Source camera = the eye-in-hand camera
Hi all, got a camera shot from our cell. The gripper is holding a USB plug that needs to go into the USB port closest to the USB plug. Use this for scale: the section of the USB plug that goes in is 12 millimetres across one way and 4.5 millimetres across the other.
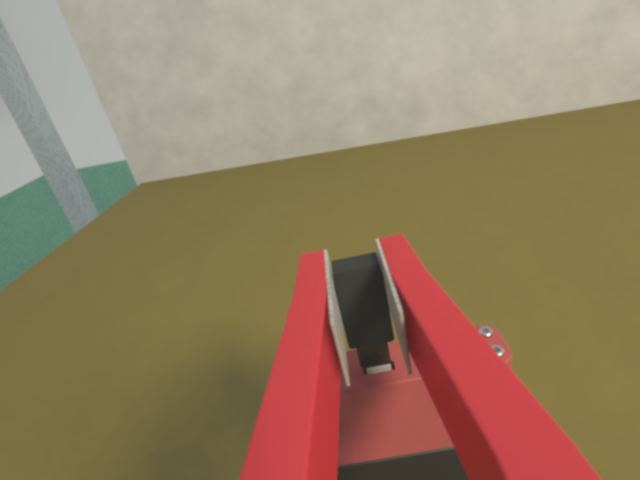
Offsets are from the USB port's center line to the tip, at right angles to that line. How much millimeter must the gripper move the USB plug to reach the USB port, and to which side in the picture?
0.8 mm to the right
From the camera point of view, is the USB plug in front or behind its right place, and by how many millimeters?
Behind, 2.0 mm
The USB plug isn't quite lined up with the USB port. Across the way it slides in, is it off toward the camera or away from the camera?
away
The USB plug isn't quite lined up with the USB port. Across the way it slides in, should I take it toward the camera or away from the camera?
toward
